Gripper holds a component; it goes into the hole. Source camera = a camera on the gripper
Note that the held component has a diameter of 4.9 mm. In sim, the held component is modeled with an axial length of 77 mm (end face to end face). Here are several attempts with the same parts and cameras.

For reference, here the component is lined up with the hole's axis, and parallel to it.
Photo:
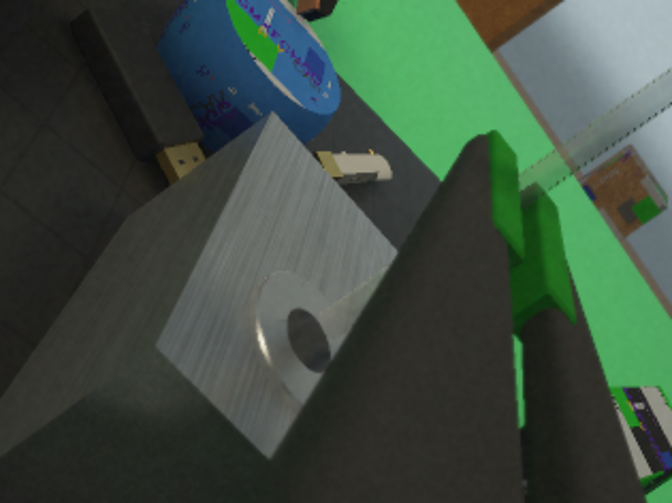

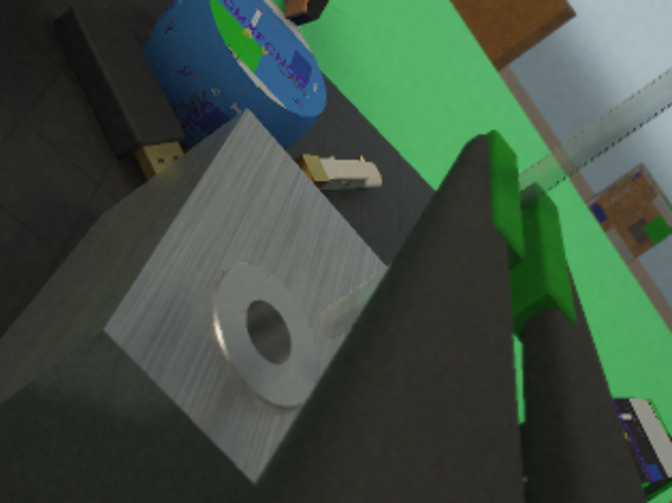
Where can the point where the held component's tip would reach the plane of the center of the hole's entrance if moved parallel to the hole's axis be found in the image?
(288, 354)
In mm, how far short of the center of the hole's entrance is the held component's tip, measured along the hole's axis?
8.6 mm

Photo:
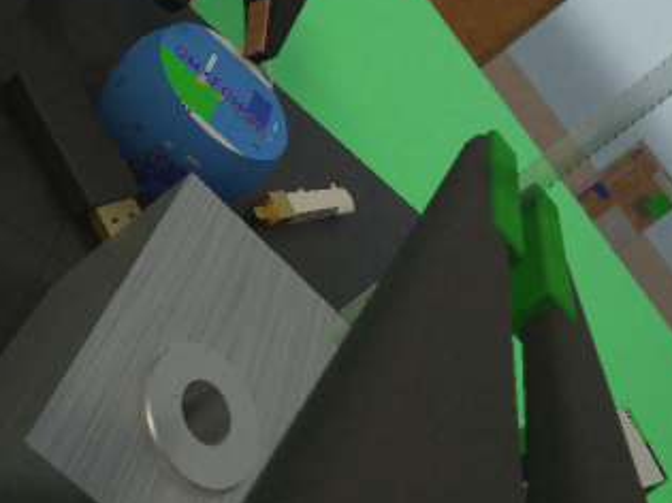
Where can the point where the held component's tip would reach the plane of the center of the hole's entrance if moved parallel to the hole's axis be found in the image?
(219, 423)
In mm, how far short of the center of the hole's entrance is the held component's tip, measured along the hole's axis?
26.1 mm
